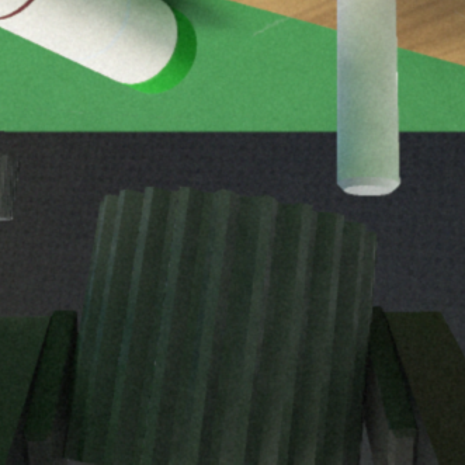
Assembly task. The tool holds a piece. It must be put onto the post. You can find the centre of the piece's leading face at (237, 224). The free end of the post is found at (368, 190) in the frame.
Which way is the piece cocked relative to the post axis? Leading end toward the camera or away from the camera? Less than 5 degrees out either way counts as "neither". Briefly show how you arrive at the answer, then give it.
If it were straight, the piece would be seen about 80° from end-on
It's seen about 78° from end-on
Its back end leans 80 - 78 = 2° toward the camera, so its leading end points away from the camera
So: neither
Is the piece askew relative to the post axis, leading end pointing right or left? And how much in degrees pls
Right, 5 degrees
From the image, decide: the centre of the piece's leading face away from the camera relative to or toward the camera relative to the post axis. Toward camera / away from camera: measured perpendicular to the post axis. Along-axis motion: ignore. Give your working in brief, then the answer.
Leading end at (237, 224), post at (368, 190)
Gap along the axis ≈ 5.4 mm
Pushed straight on, it lands at (239, 170)
Its miss has a component of 16.8 px toward the camera
Scale that way ≈ 2.13 px/mm
Offset = 16.8 / 2.13 = 7.9 mm
So: Toward
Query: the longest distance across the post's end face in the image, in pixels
48 px
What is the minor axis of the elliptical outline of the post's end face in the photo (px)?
10 px
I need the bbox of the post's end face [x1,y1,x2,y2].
[344, 185, 392, 195]
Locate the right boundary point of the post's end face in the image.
(392, 191)
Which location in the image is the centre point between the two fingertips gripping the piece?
(217, 346)
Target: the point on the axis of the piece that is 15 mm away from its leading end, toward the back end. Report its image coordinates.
(218, 380)
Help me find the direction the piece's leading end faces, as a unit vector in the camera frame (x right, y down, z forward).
[0.14, -0.93, 0.35]
